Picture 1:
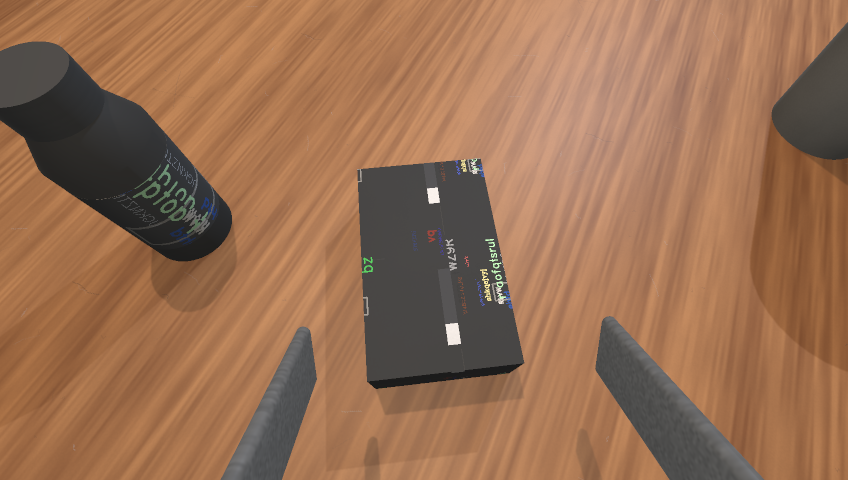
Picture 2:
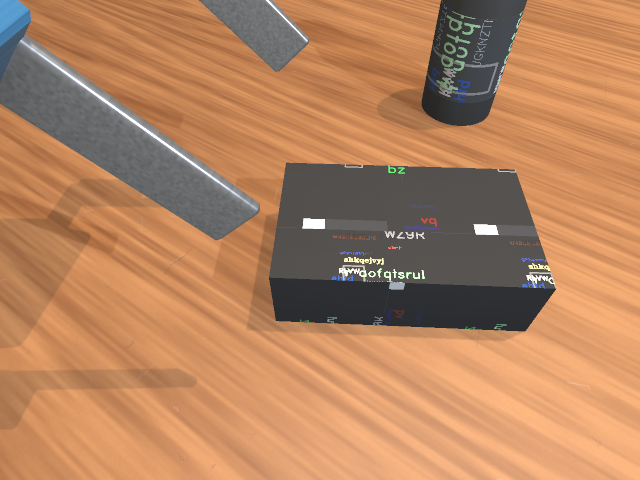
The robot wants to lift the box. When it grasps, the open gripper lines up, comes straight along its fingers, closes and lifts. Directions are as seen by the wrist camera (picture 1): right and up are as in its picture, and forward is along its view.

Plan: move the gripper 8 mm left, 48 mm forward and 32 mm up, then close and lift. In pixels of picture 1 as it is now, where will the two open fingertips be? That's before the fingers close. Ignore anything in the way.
[327, 240] and [524, 234]

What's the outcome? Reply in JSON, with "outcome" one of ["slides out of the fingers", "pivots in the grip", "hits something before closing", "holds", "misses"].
{"outcome": "misses"}
